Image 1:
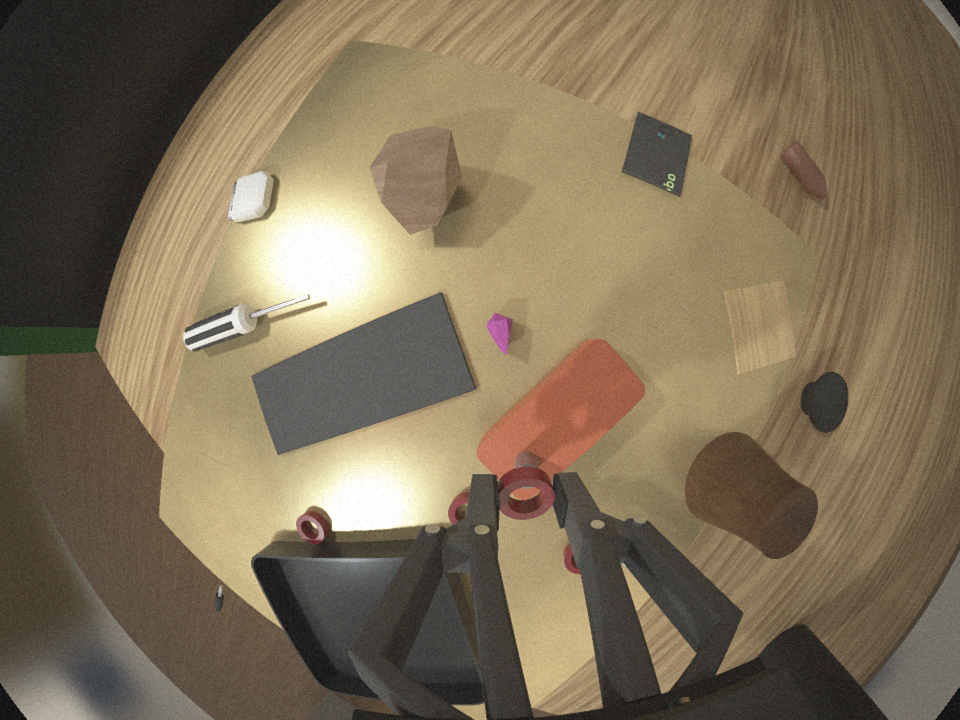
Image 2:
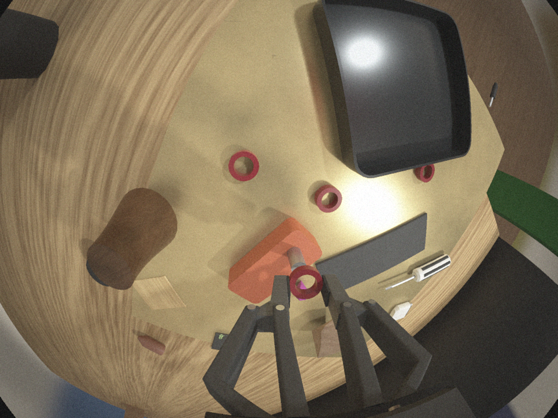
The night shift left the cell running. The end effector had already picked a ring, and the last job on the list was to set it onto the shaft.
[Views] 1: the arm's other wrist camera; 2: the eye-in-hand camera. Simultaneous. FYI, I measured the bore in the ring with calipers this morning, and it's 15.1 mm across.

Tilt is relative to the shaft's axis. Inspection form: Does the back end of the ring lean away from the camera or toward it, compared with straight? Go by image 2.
The back end leans 20° toward the camera.
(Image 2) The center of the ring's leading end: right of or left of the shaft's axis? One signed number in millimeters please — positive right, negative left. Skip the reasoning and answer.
1.3
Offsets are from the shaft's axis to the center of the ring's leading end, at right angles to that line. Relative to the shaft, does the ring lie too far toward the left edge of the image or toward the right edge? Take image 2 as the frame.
It lies too far toward the right edge.
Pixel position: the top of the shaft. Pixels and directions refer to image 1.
(526, 476)
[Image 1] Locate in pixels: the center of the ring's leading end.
(523, 487)
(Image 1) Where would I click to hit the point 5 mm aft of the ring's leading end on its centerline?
(525, 495)
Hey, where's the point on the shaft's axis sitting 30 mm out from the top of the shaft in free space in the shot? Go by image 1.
(527, 504)
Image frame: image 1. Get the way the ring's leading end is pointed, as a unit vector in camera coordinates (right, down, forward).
[-0.01, -0.36, 0.93]
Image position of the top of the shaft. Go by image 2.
(299, 268)
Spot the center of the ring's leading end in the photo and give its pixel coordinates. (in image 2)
(304, 279)
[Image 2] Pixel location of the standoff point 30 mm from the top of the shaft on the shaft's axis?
(308, 297)
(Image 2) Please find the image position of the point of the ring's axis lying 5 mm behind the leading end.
(305, 282)
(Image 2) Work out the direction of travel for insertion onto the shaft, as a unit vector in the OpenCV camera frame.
[-0.13, -0.41, 0.90]
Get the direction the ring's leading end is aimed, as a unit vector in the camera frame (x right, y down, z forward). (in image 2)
[-0.01, -0.09, 1.00]
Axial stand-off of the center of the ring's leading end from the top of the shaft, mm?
13.2 mm
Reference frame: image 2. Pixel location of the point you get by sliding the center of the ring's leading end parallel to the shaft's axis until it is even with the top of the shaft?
(300, 268)
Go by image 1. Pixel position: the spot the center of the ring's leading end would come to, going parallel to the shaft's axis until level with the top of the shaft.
(523, 476)
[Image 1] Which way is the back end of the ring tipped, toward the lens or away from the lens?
Away from the lens
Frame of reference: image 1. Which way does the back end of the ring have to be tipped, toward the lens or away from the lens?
Toward the lens
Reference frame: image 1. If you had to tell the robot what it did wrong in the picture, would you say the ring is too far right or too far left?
I'd say it's too far left.
